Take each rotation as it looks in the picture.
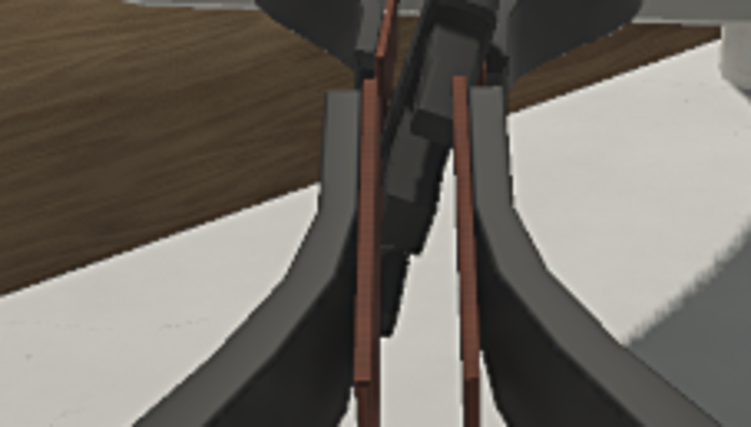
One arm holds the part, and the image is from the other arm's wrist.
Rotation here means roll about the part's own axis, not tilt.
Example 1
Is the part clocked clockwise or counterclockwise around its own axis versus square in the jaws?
clockwise
